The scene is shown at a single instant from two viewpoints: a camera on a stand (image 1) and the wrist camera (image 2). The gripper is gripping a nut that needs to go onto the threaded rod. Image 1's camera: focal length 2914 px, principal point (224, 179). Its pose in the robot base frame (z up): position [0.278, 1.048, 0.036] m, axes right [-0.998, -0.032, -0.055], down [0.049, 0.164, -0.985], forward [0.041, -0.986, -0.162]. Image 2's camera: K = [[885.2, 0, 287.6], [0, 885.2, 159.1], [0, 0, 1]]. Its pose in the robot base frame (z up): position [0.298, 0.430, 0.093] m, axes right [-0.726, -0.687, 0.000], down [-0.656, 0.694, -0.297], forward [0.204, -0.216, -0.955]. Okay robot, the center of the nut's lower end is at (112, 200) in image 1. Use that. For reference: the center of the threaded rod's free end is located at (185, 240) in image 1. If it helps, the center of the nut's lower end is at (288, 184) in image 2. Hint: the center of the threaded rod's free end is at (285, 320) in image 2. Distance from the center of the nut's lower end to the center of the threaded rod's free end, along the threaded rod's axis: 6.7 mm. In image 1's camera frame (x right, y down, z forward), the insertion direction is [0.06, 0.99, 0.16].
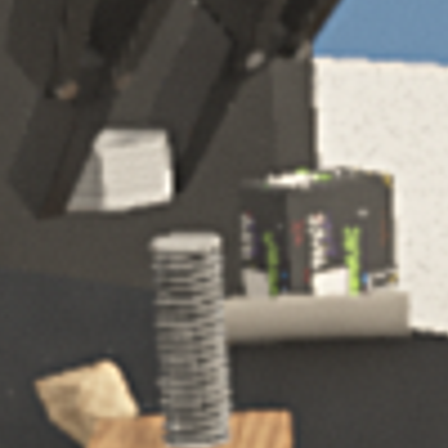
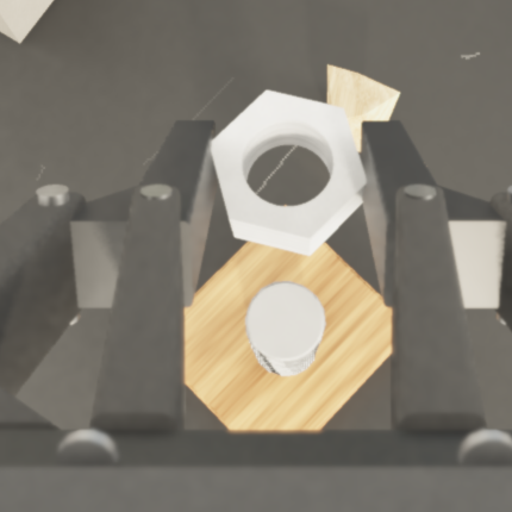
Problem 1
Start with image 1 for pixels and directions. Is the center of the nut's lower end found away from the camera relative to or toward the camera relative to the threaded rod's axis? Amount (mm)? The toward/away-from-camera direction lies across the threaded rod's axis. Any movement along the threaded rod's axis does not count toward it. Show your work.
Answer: Leading end at (112, 200), threaded rod at (185, 240)
Gap along the axis ≈ 6.7 mm
Pushed straight on, it lands at (114, 228)
Its miss has a component of 16.1 px away from the camera
Scale that way ≈ 0.8 px/mm
Offset = 16.1 / 0.8 = 20.1 mm
So: Away, 20.1 mm
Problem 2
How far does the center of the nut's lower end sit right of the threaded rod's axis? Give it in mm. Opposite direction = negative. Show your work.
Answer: Leading end at (112, 200), threaded rod at (185, 240)
Gap along the axis ≈ 6.7 mm
Pushed straight on, it lands at (114, 228)
Its miss has a component of 70.1 px left
Scale that way ≈ 4.46 px/mm
Offset = 70.1 / 4.46 = 15.7 mm
So: -15.7
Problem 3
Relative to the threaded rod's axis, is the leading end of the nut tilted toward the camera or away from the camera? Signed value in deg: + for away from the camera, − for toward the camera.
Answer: -1
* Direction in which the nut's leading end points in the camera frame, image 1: [0.09, 0.98, 0.15]
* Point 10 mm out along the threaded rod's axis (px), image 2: (285, 313)
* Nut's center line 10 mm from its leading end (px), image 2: (288, 168)
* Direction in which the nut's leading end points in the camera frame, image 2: [0.02, 0.32, 0.95]
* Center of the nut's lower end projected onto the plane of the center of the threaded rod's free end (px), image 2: (288, 193)
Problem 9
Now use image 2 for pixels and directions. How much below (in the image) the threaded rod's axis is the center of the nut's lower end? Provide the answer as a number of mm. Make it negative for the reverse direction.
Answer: -25.6
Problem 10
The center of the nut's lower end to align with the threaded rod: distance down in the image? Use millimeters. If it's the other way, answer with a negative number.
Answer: 25.6
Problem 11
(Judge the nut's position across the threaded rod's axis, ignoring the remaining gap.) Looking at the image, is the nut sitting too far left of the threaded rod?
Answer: No
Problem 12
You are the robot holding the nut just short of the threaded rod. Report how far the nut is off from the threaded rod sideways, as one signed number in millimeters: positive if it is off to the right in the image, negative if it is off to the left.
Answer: +0.7 mm
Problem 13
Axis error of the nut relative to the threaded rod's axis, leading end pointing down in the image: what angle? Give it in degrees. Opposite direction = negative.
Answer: 2
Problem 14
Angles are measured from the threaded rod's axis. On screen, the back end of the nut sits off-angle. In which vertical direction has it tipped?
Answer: Up
